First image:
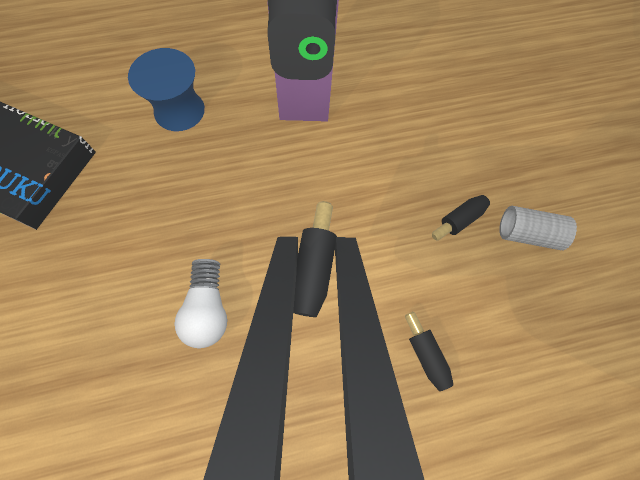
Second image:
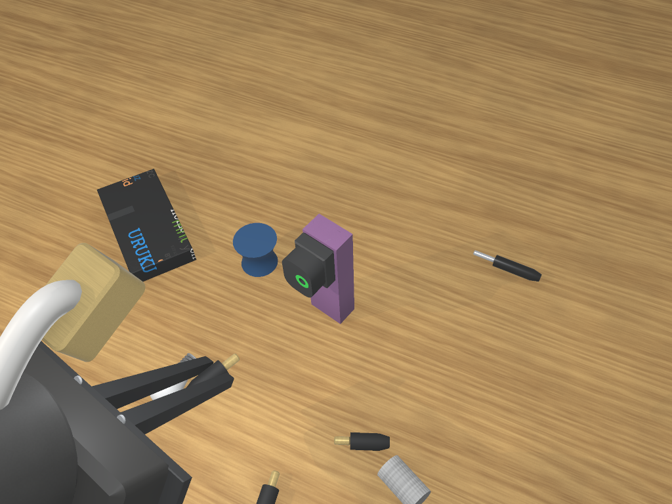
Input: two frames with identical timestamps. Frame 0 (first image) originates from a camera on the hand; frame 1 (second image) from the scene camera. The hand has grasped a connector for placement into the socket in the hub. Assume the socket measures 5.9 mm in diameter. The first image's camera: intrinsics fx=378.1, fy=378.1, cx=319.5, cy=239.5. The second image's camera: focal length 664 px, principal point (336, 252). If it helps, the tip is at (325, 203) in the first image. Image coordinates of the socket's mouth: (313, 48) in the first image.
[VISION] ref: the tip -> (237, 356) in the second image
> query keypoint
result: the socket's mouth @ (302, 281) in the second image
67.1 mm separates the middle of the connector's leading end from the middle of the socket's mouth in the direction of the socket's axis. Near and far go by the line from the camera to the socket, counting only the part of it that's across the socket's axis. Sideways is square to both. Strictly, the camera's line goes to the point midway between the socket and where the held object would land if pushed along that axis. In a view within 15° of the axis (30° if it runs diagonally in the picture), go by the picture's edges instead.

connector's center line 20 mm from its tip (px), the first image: (314, 260)
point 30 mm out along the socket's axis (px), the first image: (312, 111)
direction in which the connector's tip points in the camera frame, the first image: [0.17, -0.94, 0.29]
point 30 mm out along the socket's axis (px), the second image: (271, 311)
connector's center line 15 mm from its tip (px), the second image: (218, 371)
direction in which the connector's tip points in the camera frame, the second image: [0.75, -0.57, 0.34]
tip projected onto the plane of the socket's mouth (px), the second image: (307, 285)
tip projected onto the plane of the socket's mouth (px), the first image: (325, 50)
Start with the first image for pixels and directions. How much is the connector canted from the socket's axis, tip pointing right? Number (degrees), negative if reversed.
10
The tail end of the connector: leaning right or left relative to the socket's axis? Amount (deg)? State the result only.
10° left
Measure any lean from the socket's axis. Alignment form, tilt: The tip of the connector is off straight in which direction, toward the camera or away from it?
The tip is off straight by 2° toward the camera.
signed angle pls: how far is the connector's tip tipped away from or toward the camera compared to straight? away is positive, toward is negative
-2°
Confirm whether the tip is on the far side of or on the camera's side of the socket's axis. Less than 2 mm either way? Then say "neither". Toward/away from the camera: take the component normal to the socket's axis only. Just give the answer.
neither
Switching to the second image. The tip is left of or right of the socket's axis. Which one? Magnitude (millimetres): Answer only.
5 mm right
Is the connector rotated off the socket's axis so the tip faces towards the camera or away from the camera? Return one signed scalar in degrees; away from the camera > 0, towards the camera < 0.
-7
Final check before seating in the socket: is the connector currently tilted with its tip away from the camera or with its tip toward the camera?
It is tilted with its tip 7° toward the camera.
